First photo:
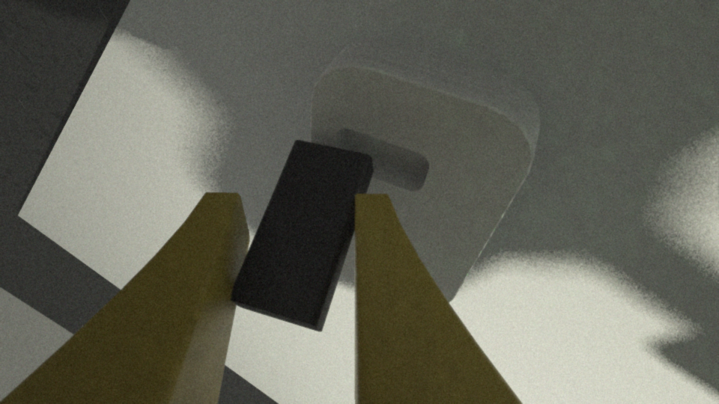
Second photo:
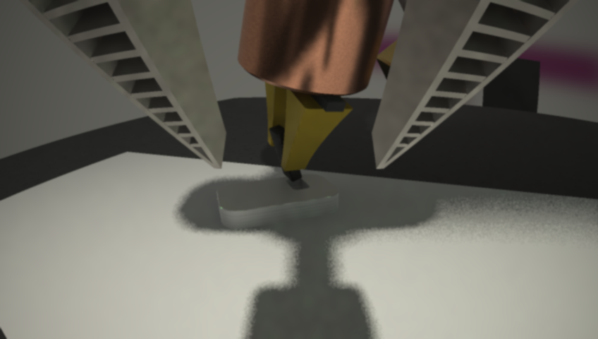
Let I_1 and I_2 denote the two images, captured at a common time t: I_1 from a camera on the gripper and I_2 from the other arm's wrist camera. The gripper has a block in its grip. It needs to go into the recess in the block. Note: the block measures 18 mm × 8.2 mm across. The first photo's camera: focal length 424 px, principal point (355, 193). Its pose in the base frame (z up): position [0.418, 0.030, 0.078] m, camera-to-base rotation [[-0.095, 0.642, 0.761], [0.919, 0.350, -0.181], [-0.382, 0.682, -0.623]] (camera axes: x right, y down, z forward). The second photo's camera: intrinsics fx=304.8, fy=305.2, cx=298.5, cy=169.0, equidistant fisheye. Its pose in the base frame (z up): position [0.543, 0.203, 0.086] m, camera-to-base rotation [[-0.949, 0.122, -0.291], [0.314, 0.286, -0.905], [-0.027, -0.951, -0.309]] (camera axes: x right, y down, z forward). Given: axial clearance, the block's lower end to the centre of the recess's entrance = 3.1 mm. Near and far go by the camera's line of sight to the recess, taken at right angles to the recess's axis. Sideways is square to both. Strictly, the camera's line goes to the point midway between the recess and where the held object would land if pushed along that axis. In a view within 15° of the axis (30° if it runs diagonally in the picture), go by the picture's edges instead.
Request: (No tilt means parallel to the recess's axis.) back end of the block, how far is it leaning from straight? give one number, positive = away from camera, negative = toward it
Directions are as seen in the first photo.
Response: +14°

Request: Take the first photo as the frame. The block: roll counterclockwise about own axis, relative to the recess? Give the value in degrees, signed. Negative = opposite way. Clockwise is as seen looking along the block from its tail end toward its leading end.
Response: 6

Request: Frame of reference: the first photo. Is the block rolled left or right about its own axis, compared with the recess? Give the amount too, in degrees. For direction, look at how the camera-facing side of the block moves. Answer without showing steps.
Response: Left, 6 deg

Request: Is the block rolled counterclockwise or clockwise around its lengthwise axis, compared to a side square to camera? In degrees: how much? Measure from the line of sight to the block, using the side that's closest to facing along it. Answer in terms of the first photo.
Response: Counterclockwise, 18 deg

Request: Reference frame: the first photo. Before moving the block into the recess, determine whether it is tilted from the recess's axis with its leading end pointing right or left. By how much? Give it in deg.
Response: Left, 11 deg
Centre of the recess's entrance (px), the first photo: (379, 160)
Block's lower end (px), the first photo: (334, 156)
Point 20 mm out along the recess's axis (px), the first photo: (344, 225)
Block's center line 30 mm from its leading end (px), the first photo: (287, 284)
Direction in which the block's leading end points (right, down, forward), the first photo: [0.29, -0.87, 0.40]
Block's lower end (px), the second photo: (292, 175)
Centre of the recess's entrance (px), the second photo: (297, 183)
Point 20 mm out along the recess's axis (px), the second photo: (296, 155)
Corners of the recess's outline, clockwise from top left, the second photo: (284, 179), (300, 177), (311, 187), (293, 190)
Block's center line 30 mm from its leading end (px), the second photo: (280, 137)
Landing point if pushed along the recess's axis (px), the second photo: (292, 179)
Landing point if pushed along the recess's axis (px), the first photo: (340, 147)
